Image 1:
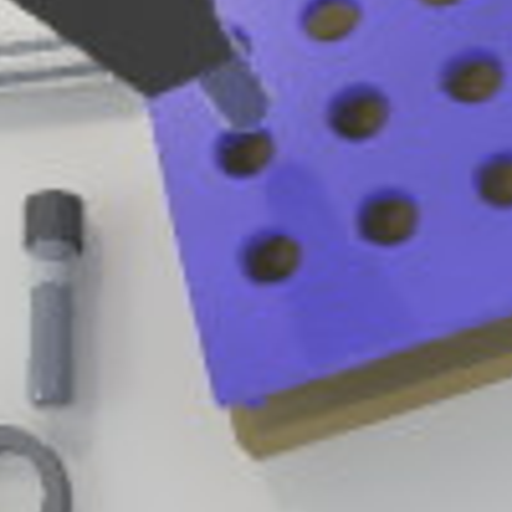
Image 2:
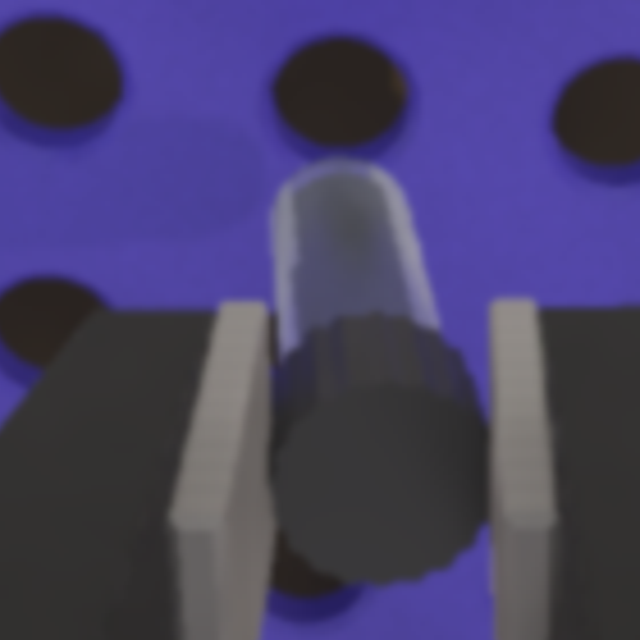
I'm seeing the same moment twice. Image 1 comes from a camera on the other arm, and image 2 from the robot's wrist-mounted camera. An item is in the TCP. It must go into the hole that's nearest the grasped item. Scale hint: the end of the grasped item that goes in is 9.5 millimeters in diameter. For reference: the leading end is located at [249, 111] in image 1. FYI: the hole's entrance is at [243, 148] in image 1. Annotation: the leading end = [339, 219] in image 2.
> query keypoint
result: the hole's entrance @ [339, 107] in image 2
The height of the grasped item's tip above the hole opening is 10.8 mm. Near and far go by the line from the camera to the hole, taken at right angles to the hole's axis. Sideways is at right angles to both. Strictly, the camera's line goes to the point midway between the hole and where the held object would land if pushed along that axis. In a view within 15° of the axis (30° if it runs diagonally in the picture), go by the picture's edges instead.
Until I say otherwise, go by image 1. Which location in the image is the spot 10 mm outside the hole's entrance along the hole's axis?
[229, 121]
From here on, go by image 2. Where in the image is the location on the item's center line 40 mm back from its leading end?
[385, 484]
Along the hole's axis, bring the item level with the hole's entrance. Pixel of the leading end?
[339, 156]
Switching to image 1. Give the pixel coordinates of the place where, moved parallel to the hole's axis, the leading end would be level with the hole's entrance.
[264, 140]
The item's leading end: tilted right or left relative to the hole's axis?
right
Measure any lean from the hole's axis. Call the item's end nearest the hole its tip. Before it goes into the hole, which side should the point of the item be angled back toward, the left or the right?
It should be angled back toward the left.
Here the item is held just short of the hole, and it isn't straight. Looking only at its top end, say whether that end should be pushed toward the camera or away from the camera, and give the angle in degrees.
Toward the camera, 4°
